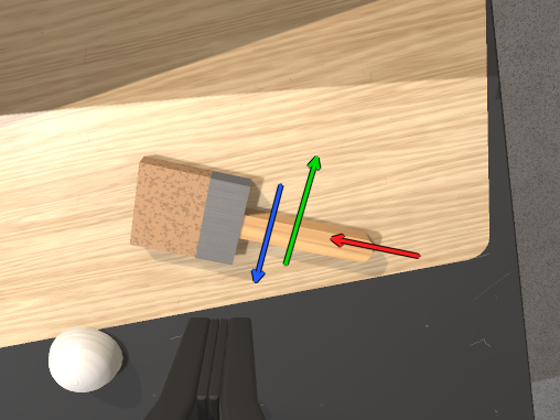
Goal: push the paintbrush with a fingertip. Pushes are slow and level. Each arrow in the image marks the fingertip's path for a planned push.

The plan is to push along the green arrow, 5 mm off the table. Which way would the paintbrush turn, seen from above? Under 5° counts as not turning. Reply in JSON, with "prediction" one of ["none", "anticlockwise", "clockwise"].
{"prediction": "anticlockwise"}
